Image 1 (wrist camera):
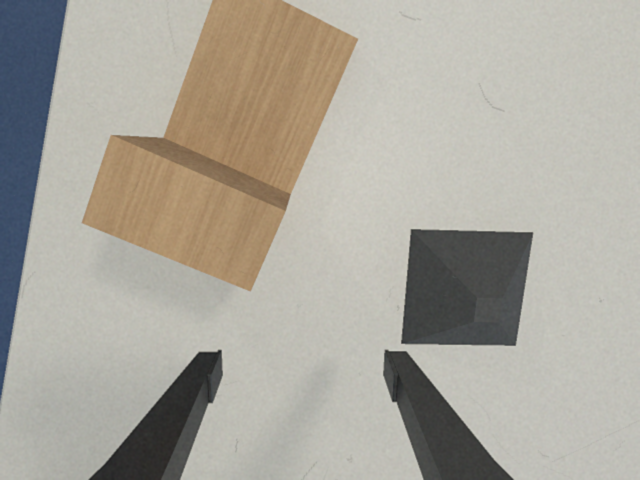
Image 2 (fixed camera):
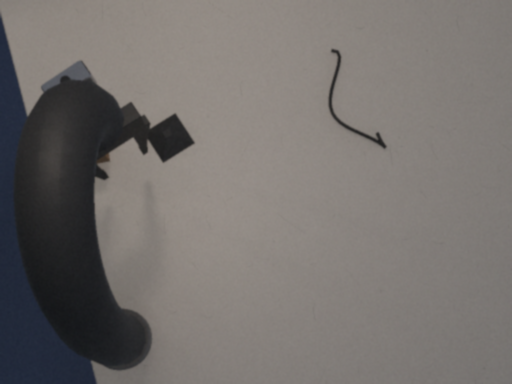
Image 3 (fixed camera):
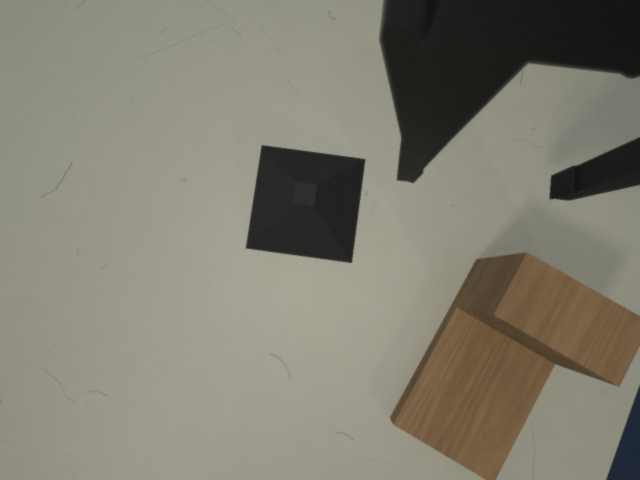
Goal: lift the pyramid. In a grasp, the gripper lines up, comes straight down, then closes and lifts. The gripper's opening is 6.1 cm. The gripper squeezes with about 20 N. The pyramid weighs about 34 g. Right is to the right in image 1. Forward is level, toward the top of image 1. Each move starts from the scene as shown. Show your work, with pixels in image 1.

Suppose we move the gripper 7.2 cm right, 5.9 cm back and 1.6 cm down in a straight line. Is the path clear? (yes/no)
Path of the gripper's tip: (303, 362) to (463, 458)
Height above the table: 4.9 cm to 3.3 cm
Nothing is in the way.
Answer: yes

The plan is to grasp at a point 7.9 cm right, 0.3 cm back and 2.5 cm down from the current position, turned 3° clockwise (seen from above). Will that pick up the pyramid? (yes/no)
Open fingertips: (413, 333) and (546, 340)
Their height above the table: 2.4 cm
Way in: clear.
Between the pads: nothing. They close 0.1 cm short of it.
Answer: no
